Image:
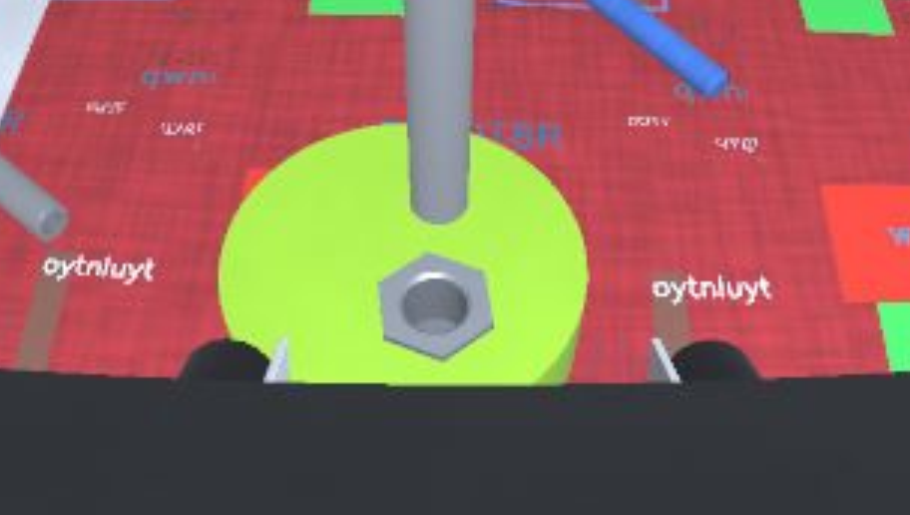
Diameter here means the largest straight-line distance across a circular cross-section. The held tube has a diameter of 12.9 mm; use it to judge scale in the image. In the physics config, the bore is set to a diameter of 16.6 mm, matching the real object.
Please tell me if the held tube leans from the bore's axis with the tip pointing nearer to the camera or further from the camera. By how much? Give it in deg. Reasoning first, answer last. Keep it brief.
If it were straight, the held tube would be seen about 38° from end-on
It's seen about 37° from end-on
Its top leans 38 - 37 = 1° nearer to the camera, so its tip points further from the camera
Answer: 1° further
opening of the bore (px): (435, 302)
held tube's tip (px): (439, 201)
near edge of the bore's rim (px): (435, 330)
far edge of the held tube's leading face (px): (438, 178)
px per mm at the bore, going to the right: 3.9
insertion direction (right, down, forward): [-0.01, 0.66, 0.76]
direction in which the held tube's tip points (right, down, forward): [-0.01, 0.65, 0.76]
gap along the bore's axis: 43.3 mm
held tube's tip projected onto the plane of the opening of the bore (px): (440, 304)
